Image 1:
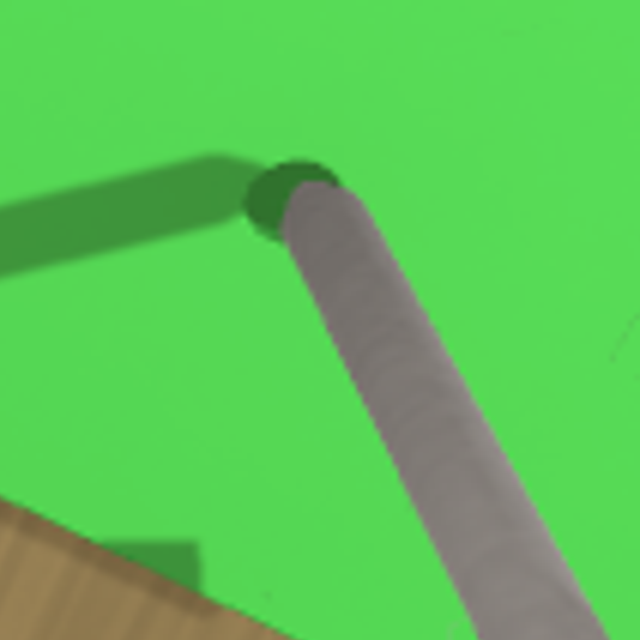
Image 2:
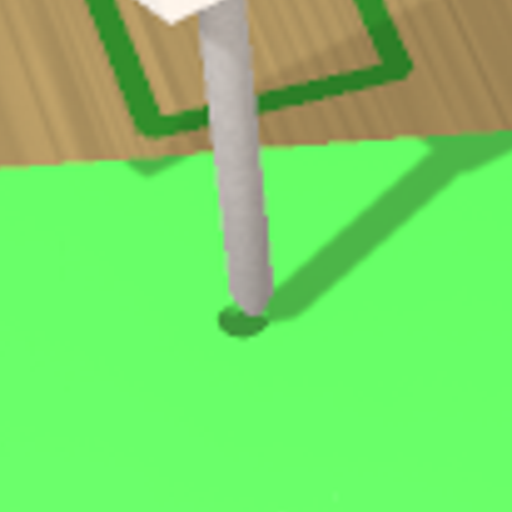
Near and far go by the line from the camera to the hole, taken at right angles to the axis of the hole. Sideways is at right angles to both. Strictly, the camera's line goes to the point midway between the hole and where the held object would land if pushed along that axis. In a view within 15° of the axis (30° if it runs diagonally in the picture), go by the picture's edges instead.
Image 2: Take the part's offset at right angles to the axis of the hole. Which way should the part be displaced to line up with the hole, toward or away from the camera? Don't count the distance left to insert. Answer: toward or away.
away
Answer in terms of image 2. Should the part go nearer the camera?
No
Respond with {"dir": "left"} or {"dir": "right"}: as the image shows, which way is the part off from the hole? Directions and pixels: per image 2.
{"dir": "right"}
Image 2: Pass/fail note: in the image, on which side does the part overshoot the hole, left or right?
Right
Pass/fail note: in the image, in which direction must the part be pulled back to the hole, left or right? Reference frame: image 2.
Left
